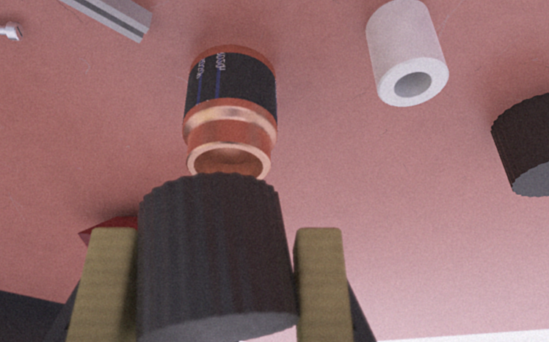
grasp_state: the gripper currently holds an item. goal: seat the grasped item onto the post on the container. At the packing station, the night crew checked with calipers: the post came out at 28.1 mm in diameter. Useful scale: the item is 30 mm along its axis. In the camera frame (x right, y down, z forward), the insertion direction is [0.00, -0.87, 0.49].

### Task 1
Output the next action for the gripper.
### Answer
Swing the item's tail end 8° to the left, pivoting on its leading end. Move the item 4 mm to the right and 21 mm away from the viewer. Then slide it straight on.
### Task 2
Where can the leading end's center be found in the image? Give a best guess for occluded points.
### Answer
(210, 208)
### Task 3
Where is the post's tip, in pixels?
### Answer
(228, 167)
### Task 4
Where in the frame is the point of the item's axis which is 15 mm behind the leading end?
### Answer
(215, 266)
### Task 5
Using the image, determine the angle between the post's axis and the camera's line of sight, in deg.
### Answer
58
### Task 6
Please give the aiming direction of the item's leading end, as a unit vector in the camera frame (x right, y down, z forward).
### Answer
[-0.14, -0.86, 0.49]
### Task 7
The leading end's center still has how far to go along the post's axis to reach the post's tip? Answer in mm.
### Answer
26 mm
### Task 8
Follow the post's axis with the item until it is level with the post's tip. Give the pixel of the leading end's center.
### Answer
(216, 127)
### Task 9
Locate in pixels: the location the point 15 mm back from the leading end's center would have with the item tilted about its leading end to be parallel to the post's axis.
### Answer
(206, 267)
